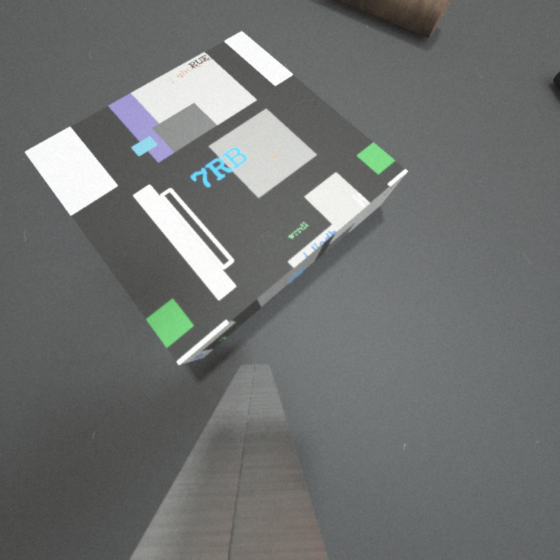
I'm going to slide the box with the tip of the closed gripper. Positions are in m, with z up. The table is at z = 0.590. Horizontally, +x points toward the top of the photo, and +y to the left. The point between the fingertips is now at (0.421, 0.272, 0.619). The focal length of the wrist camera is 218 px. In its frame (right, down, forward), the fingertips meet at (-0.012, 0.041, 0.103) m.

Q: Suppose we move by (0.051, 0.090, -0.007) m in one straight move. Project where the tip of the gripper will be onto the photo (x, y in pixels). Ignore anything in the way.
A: (95, 266)

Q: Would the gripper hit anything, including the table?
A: Yes

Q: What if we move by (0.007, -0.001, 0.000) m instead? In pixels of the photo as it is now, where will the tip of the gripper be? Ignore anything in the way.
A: (257, 352)

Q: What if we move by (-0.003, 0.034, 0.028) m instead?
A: (148, 388)

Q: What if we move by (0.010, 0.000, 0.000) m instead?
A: (255, 345)

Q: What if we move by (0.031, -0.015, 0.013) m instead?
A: (288, 297)

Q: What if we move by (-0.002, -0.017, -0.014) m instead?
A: (289, 367)

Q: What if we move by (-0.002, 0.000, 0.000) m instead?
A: (255, 372)

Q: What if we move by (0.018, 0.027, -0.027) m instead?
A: (216, 330)

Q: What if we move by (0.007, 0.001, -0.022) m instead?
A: (256, 348)
